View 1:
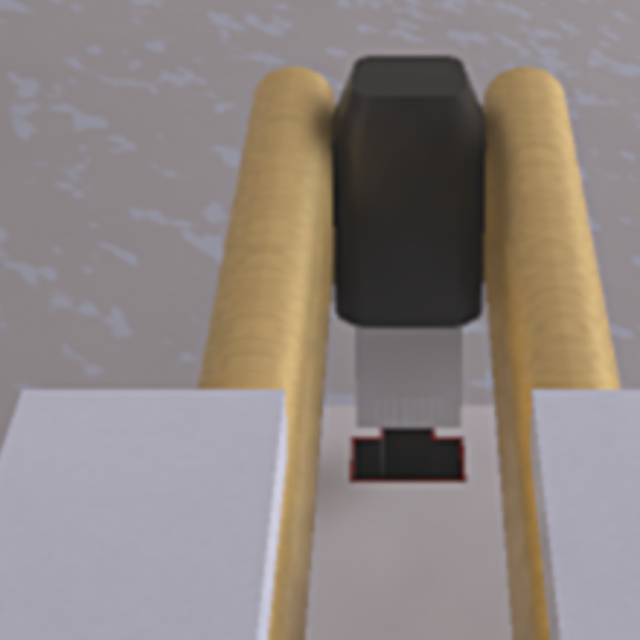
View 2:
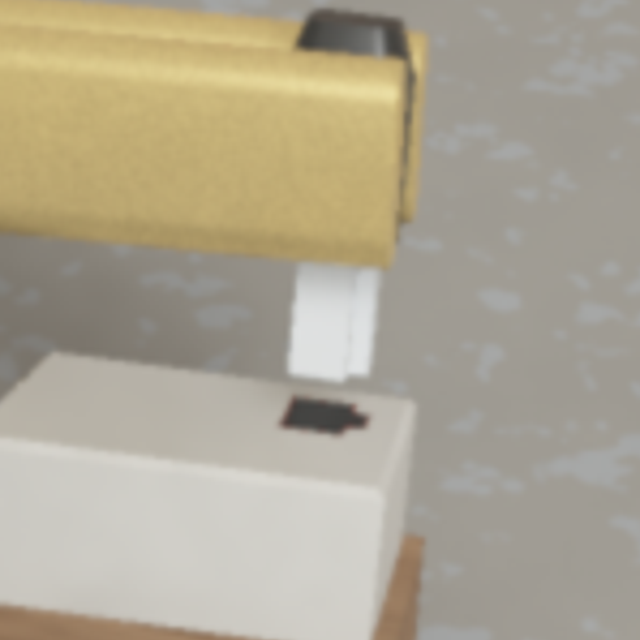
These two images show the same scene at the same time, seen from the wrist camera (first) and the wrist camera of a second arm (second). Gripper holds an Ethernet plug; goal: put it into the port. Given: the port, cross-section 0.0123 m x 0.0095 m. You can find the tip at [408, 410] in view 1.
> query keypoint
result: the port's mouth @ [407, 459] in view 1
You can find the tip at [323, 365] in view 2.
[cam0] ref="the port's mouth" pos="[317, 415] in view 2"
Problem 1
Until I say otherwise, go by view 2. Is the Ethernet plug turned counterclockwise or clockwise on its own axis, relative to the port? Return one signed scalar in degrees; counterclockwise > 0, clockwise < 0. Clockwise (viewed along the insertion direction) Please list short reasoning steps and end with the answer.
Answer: Across its tip, its midline runs from [287, 360] to [359, 370]
Matched to the port, that would run from [287, 360] to [359, 370]
So it's rolled about 0°
So: 0
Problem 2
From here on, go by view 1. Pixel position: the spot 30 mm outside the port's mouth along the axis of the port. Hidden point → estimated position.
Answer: [407, 225]
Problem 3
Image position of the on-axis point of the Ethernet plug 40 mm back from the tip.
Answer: [408, 85]
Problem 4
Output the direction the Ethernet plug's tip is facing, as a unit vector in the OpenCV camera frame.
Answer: [0.00, 0.94, 0.34]
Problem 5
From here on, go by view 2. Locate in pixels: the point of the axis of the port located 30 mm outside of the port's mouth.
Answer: [341, 172]
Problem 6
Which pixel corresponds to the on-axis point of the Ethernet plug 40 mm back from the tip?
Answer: [354, 29]
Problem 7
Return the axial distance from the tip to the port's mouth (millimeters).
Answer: 6.5 mm
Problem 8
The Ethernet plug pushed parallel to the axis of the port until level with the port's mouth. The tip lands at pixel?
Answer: [318, 416]
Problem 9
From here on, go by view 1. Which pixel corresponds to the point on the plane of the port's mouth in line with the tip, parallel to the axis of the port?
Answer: [408, 458]
